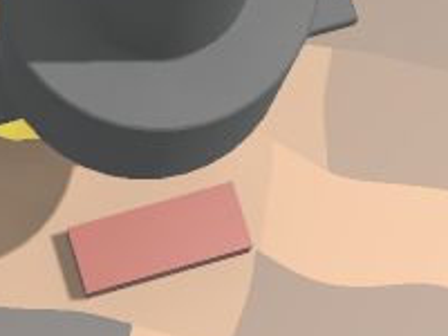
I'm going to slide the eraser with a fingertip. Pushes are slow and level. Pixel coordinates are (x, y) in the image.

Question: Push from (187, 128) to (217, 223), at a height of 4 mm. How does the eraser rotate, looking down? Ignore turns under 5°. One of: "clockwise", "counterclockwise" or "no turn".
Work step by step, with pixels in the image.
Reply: In the image, it goes mostly down.
The center of mass is at (158, 240).
The push's line passes right of the center of mass.
Pushing down, right of the center of mass, turns it clockwise.
Answer: clockwise
